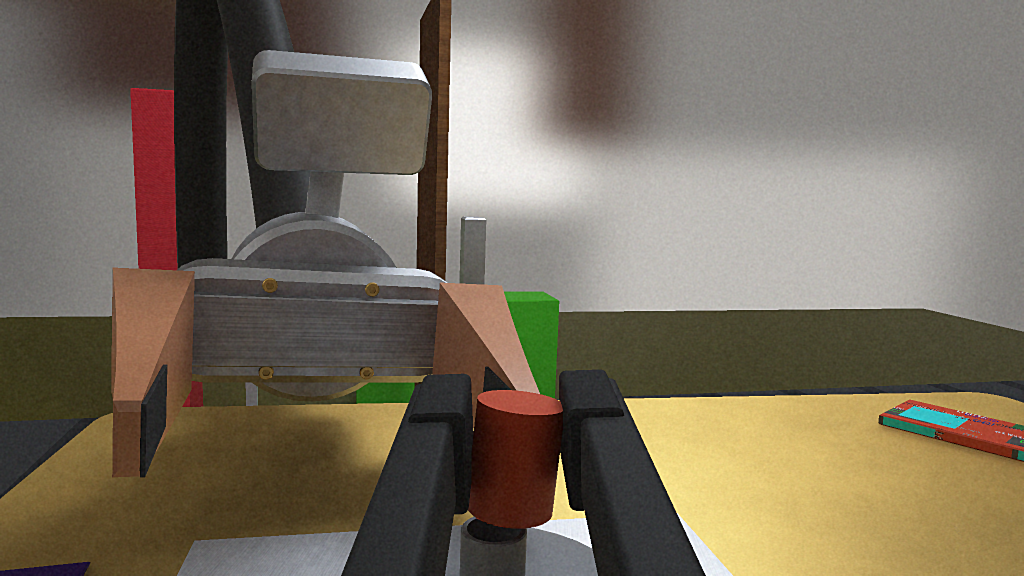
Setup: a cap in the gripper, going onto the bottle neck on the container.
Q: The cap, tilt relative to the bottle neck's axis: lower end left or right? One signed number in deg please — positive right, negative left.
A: -4

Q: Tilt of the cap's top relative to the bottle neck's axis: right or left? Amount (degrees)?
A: 4° right

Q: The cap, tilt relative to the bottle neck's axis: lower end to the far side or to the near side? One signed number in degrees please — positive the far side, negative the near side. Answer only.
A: -3

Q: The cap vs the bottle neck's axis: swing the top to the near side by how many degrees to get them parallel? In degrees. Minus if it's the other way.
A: +3

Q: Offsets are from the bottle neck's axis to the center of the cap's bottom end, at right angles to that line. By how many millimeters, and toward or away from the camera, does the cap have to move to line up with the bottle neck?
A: 1.2 mm toward the camera.

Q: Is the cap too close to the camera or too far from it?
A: Too far

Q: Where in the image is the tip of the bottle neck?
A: [494, 528]

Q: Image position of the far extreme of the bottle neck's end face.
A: [494, 512]

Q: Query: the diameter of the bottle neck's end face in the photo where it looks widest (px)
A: 66

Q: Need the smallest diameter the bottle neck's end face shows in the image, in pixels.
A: 32

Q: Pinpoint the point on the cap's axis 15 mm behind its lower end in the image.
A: [517, 434]

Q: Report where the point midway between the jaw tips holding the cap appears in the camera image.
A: [516, 416]

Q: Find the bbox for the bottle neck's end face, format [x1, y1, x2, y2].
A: [460, 512, 526, 545]

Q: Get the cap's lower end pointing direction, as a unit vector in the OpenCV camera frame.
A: [-0.11, 0.99, 0.10]

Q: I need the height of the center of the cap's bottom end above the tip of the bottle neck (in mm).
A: 3.4

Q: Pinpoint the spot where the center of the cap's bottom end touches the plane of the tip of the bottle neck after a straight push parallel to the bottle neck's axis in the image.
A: [508, 525]

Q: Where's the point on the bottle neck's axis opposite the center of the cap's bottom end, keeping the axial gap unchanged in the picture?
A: [494, 511]

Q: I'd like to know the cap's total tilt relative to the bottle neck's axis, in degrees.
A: 5
